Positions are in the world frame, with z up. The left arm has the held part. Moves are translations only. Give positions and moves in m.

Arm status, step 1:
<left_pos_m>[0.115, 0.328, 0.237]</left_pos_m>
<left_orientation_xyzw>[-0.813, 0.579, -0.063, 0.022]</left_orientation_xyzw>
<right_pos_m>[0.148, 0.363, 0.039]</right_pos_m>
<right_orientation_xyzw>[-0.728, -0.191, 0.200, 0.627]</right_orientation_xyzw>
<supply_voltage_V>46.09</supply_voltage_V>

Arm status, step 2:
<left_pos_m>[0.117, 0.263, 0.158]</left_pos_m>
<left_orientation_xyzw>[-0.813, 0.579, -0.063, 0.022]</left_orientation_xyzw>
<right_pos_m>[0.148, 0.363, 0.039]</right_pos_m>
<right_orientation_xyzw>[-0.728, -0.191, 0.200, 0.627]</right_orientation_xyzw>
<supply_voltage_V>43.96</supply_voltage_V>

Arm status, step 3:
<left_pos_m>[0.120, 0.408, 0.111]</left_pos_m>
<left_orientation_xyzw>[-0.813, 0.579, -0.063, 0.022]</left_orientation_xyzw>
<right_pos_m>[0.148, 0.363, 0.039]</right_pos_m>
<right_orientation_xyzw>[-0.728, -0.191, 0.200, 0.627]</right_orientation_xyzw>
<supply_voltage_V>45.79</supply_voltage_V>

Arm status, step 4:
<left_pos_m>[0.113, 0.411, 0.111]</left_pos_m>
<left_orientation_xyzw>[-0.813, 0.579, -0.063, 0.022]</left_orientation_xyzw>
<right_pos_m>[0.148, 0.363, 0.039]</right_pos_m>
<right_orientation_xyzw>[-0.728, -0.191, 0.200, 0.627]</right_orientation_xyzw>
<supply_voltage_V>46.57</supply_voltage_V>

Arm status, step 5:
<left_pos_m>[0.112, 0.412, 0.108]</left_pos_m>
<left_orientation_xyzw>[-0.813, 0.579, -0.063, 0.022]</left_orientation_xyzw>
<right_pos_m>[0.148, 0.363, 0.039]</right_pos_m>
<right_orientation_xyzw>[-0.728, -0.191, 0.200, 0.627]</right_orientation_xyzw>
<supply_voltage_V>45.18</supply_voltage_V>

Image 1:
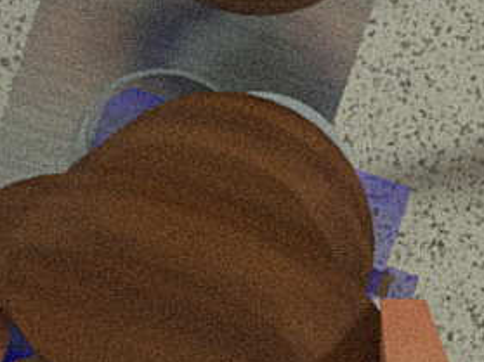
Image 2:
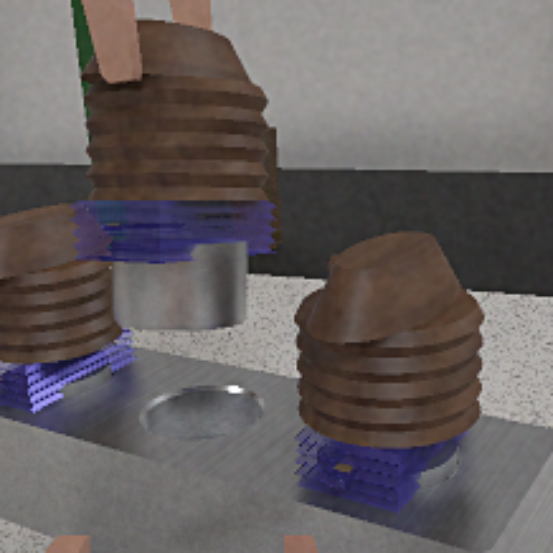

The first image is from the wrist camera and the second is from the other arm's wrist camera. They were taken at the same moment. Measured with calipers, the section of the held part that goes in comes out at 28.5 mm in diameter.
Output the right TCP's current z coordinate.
0.039 m
